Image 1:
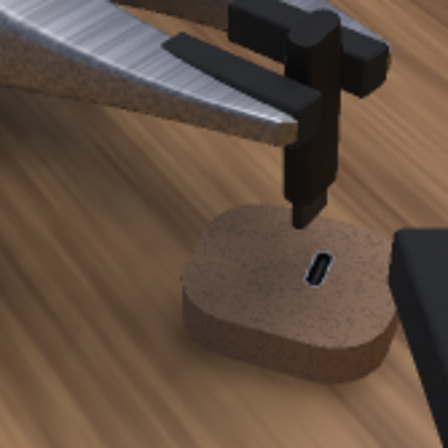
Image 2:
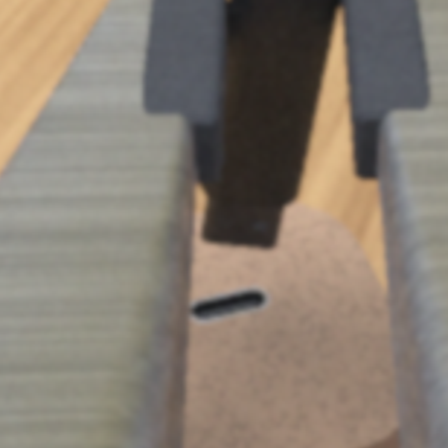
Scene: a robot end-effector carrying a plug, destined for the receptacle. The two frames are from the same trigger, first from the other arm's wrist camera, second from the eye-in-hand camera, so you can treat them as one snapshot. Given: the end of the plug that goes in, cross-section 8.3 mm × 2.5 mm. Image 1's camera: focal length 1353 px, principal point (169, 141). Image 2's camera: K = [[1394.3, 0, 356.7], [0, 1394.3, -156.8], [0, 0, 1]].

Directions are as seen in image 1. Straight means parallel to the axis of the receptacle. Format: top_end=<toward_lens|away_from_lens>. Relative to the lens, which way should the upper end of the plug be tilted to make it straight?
top_end=away_from_lens

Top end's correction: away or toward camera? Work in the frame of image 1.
away

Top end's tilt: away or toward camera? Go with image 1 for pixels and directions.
toward

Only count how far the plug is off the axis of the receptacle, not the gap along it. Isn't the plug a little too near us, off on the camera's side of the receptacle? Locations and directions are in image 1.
No

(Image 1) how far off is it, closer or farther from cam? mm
farther, 0.7 mm

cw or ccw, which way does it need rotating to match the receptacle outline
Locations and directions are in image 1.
ccw

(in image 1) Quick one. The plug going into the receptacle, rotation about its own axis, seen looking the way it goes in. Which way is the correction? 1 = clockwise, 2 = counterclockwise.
2

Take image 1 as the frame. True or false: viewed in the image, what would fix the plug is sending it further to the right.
True

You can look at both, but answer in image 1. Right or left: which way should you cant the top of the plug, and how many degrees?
Right, 1.5 degrees
